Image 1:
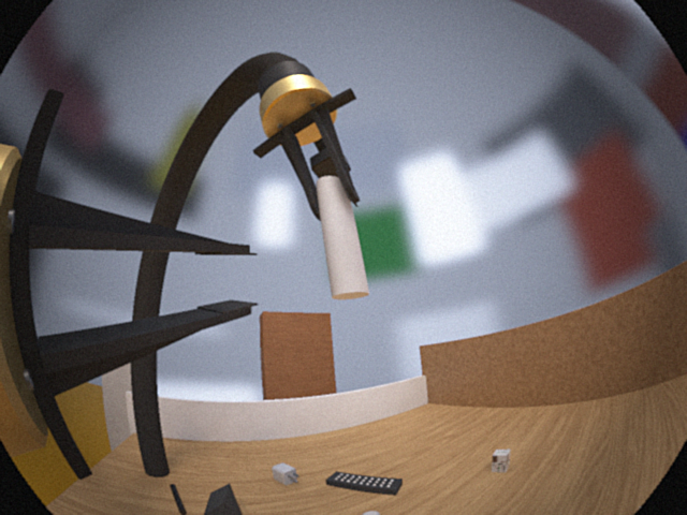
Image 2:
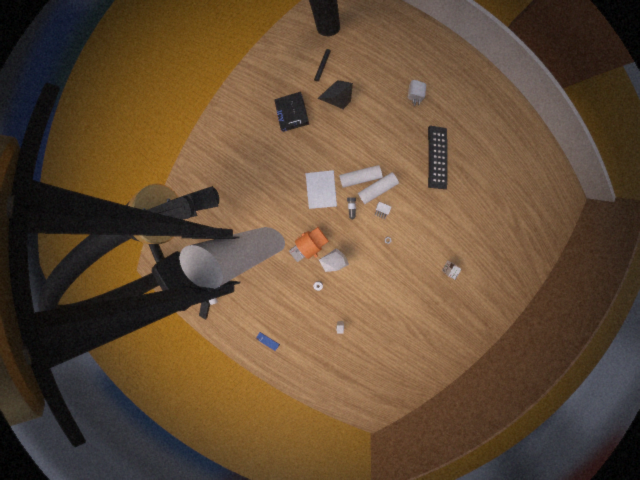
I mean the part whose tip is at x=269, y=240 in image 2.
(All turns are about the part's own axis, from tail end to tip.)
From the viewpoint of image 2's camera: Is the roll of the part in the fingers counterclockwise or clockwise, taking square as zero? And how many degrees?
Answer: clockwise, 21°

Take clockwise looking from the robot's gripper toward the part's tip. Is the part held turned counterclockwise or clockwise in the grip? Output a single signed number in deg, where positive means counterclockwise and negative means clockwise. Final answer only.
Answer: -21
